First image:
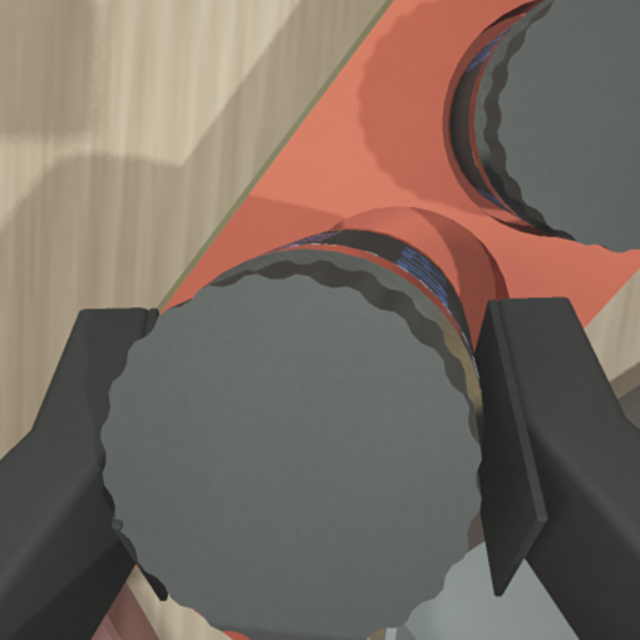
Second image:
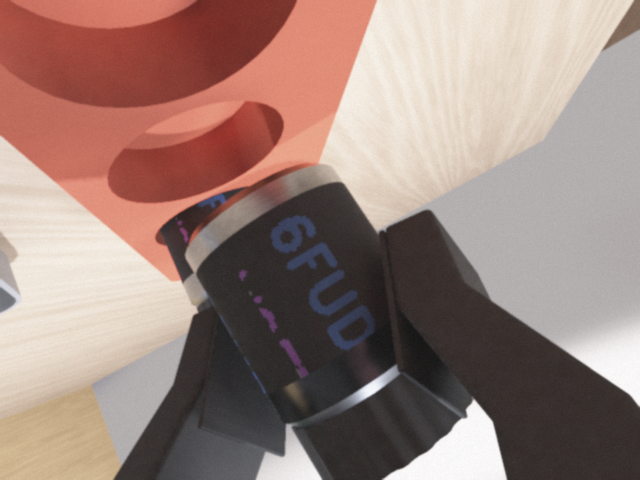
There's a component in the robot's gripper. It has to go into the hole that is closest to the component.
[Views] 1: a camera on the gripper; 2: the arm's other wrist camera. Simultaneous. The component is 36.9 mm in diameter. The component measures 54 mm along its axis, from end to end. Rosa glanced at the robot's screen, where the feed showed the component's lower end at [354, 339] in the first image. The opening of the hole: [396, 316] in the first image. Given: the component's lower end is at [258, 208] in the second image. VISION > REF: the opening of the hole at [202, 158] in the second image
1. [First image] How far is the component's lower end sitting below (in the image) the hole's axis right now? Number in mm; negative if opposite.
-0.6
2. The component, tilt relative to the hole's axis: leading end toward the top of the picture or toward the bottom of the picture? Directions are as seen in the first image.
Down
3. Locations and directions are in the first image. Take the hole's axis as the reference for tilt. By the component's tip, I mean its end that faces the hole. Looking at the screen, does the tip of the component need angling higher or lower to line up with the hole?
Higher
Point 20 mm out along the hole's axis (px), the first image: [400, 348]
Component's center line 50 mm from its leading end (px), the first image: [290, 451]
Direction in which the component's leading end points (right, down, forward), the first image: [0.20, -0.11, 0.97]
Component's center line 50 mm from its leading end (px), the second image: [386, 412]
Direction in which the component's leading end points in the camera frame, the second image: [-0.53, -0.83, 0.14]
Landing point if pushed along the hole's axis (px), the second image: [226, 141]
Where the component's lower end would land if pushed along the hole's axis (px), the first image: [356, 312]
